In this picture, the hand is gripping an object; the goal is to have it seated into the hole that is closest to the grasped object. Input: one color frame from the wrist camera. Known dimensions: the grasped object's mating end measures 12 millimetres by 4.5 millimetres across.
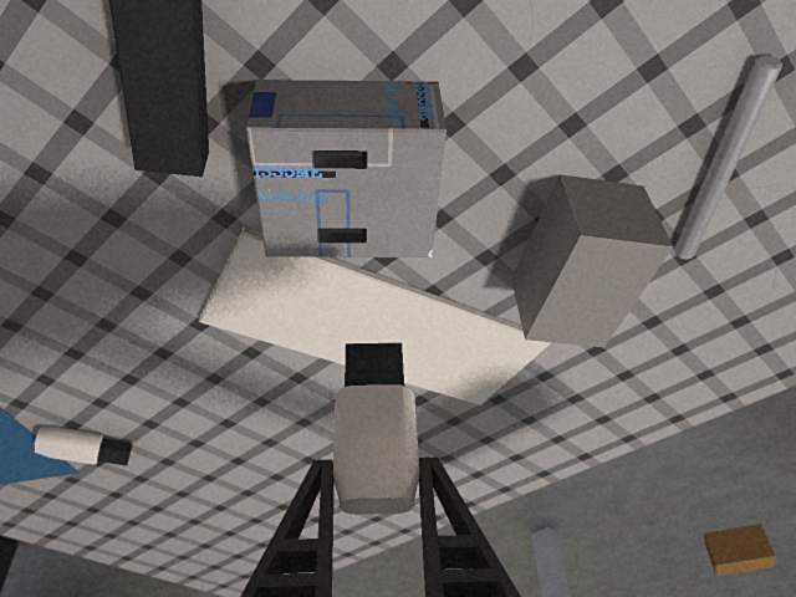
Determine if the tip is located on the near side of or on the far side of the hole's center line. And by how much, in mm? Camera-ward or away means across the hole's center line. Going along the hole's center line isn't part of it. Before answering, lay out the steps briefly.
Tip at (373, 348), hole at (342, 235)
Gap along the axis ≈ 34.3 mm
Pushed straight in, it lands at (371, 240)
Its miss has a component of 5.0 px to the far side
Scale that way ≈ 3.01 px/mm
Offset = 5.0 / 3.01 = 1.7 mm
Answer: 1.7 mm to the far side
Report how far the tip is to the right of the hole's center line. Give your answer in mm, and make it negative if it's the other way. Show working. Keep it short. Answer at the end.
Tip at (373, 348), hole at (342, 235)
Gap along the axis ≈ 34.3 mm
Pushed straight in, it lands at (371, 240)
Its miss has a component of 29.5 px right
Scale that way ≈ 4.03 px/mm
Offset = 29.5 / 4.03 = 7.3 mm
Answer: 7.3
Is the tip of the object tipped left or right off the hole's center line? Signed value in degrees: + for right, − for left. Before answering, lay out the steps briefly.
Tip at (373, 348)
30 mm back along its center line: (376, 478)
If it were straight, that would be at (376, 478)
The difference has a component of 0.0 px right
At about 5.49 px/mm, that's 0.0 / 5.49 = 0.0 mm
Its back end leans asin(0.0 / 30) = 0° that way
Answer: 0
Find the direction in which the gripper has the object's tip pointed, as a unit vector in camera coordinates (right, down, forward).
[-0.03, -0.73, 0.68]
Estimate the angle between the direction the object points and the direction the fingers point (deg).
0
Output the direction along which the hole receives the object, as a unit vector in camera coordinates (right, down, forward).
[-0.03, -0.73, 0.68]
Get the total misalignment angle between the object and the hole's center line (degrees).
0
